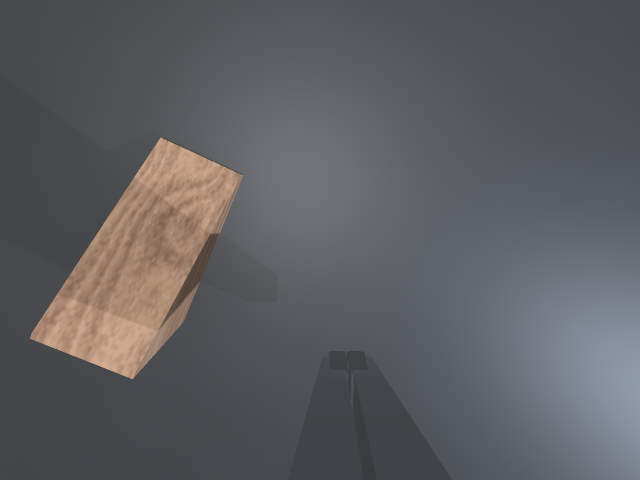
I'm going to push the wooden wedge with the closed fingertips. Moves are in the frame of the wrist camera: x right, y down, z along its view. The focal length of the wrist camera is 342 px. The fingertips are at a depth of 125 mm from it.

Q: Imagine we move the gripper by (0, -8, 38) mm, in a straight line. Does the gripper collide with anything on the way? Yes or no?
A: Yes
